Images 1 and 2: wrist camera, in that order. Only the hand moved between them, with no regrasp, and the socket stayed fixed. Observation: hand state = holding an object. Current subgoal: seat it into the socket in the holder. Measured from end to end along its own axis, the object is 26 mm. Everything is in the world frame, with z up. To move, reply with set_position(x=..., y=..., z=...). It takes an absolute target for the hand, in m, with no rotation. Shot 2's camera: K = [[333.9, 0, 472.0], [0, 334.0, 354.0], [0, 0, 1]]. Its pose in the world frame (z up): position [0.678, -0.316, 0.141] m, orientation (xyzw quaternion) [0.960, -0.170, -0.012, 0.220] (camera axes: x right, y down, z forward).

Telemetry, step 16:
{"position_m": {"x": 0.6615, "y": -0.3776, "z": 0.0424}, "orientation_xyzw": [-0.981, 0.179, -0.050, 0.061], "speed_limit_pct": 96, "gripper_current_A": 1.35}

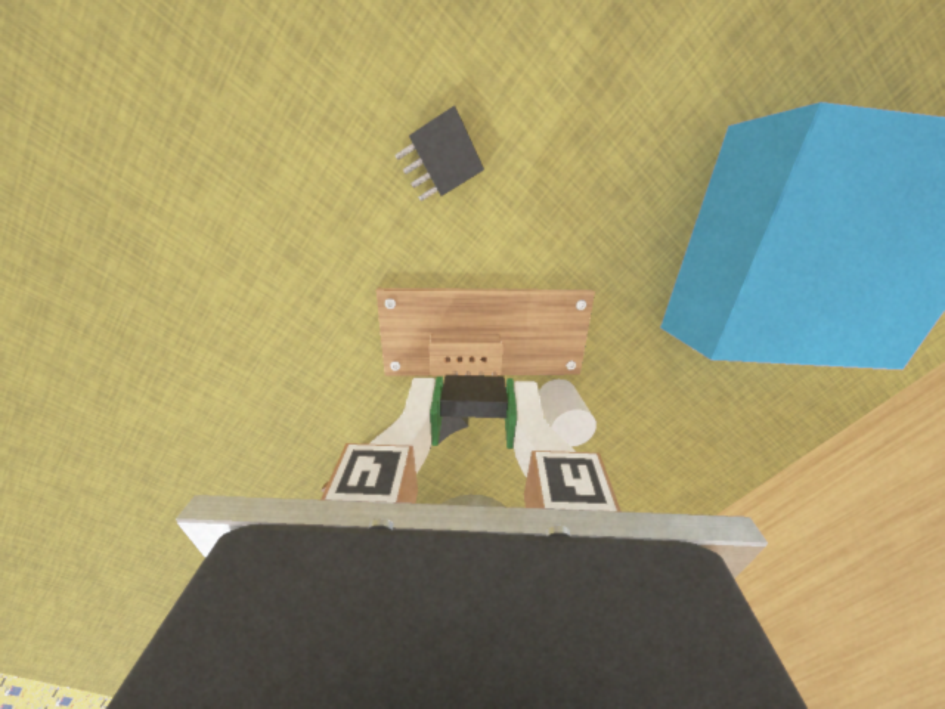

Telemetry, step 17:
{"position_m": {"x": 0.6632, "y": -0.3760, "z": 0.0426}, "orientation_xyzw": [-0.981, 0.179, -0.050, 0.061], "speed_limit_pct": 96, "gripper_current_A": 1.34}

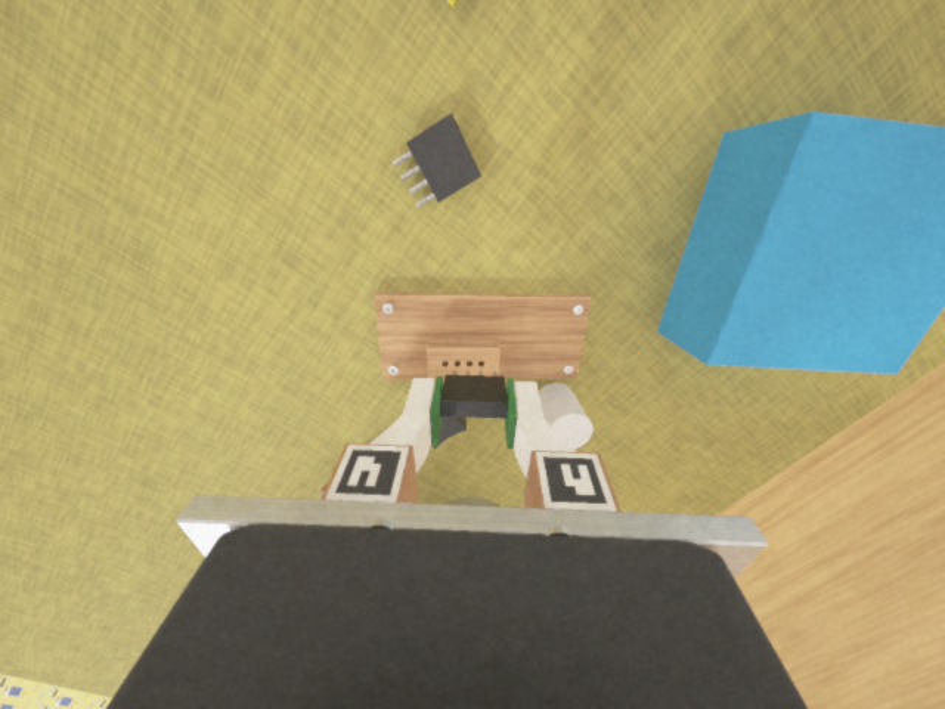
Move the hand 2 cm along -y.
set_position(x=0.6632, y=-0.3960, z=0.0426)
